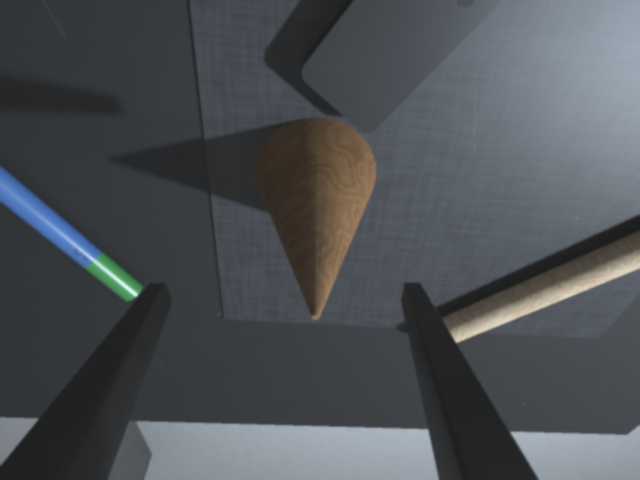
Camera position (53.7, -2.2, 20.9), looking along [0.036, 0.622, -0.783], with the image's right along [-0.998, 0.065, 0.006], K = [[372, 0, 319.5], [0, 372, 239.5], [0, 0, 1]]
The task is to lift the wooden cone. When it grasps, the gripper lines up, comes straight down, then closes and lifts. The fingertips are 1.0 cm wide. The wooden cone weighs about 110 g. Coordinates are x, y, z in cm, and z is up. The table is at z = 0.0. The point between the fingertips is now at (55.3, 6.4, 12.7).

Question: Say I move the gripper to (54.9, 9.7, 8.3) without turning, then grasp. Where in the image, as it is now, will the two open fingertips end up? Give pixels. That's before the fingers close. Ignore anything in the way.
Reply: (229, 271) and (388, 271)

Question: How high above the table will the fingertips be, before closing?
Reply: 8.3 cm

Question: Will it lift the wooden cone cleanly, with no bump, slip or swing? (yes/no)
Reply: yes

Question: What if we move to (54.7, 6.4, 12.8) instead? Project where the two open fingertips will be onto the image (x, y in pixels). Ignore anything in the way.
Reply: (186, 292) and (420, 291)

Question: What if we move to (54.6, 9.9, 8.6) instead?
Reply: (235, 279) and (396, 279)

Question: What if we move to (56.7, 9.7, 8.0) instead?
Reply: (193, 269) and (350, 268)

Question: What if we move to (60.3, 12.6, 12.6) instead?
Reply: (101, 396) and (275, 396)

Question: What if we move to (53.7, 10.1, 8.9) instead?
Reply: (254, 287) and (416, 286)

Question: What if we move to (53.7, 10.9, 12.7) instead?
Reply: (244, 369) and (434, 368)

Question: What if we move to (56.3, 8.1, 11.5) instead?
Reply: (166, 301) and (366, 301)

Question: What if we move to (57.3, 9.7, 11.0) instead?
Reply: (158, 319) and (339, 319)
